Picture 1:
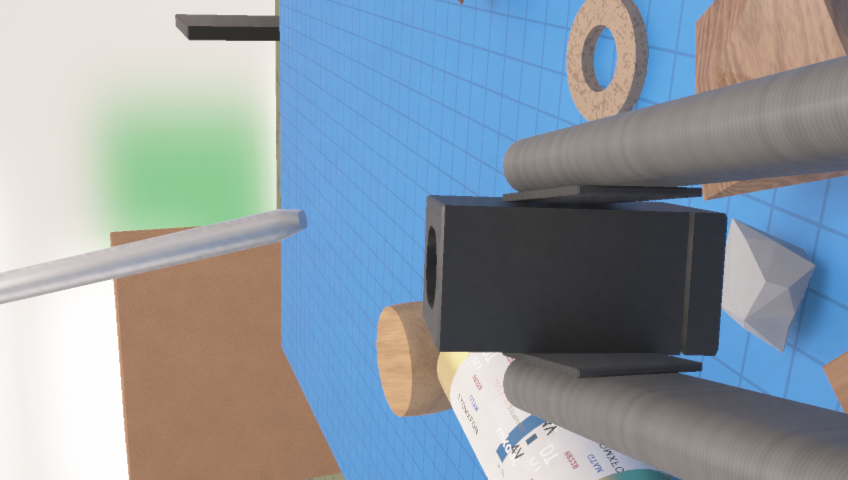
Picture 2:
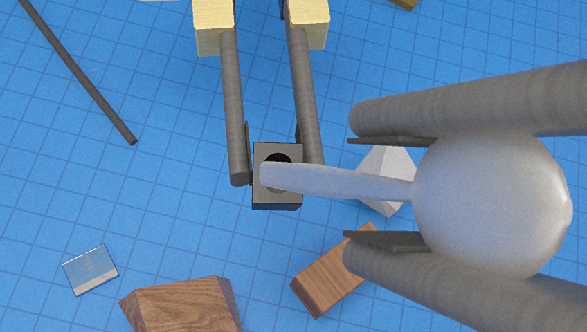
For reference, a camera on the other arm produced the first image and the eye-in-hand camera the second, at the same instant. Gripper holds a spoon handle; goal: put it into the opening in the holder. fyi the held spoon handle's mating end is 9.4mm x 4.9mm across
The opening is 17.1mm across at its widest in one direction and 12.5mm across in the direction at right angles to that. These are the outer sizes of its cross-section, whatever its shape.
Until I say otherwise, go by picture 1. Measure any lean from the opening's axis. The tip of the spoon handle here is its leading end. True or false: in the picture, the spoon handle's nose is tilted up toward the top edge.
True
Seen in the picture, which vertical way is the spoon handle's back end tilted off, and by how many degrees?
Down, 14°
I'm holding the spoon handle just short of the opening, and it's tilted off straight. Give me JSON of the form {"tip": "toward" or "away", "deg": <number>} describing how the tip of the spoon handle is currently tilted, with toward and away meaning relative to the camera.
{"tip": "toward", "deg": 10}
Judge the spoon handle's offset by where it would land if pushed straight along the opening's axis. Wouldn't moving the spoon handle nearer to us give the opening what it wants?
Yes
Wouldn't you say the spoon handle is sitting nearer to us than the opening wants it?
No
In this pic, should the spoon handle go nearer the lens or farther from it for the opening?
Nearer
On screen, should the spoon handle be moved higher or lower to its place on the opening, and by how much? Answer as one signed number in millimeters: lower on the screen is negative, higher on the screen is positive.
-6.9 mm
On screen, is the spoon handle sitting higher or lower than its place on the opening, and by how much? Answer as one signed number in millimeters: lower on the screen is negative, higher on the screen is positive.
+6.9 mm
